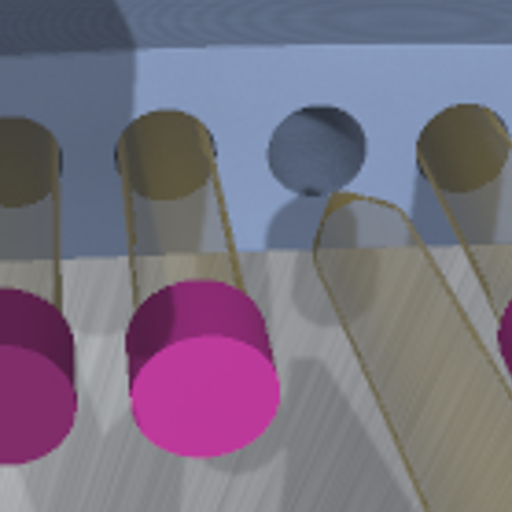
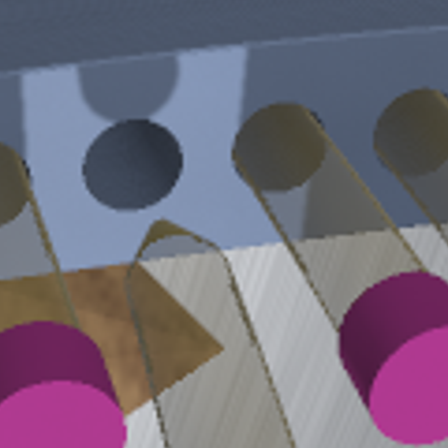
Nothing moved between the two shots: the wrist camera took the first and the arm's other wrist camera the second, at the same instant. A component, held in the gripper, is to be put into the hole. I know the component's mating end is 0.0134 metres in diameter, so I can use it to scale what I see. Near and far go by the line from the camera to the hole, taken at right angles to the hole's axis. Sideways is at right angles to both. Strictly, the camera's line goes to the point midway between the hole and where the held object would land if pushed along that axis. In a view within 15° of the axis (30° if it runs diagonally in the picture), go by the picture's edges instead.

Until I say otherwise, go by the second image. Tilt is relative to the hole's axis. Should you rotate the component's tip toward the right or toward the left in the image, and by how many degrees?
Toward the left, 4°
